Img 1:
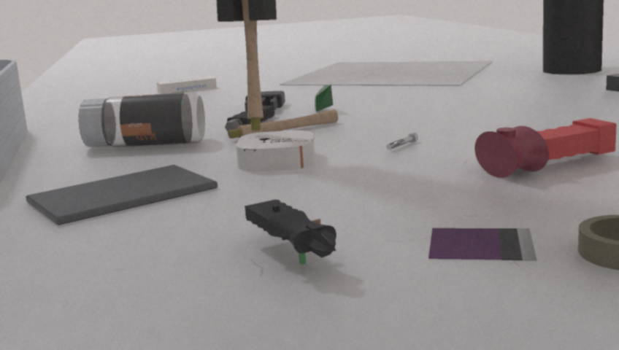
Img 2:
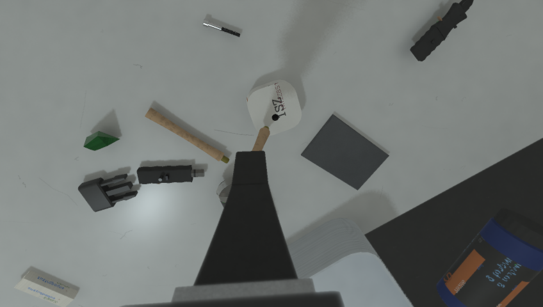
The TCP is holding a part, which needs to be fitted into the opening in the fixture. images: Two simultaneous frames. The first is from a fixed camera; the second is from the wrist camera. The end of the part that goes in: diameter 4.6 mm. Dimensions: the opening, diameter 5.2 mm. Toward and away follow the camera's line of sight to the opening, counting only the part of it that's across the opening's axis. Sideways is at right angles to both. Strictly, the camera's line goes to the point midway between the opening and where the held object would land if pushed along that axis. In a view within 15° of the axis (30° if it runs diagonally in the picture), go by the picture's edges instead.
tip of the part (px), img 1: (256, 130)
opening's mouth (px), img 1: (264, 139)
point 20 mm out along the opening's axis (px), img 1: (261, 96)
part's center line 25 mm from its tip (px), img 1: (253, 79)
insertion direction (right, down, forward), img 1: [0.06, 0.96, 0.26]
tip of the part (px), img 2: (266, 128)
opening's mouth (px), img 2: (275, 117)
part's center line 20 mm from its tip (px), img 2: (260, 141)
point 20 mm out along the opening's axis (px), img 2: (280, 126)
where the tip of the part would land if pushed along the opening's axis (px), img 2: (265, 127)
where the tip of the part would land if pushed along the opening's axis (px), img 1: (256, 135)
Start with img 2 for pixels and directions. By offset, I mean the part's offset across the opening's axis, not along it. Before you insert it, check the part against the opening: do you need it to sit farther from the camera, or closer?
Closer
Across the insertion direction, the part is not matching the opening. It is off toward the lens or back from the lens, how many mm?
Back from the lens, 3.9 mm.
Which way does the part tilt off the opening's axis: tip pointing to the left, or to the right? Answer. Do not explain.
right
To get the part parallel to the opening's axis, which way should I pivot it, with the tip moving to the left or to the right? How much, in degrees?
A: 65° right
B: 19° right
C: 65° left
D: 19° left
D
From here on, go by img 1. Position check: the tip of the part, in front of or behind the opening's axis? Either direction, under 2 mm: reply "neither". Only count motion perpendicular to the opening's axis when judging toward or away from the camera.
behind
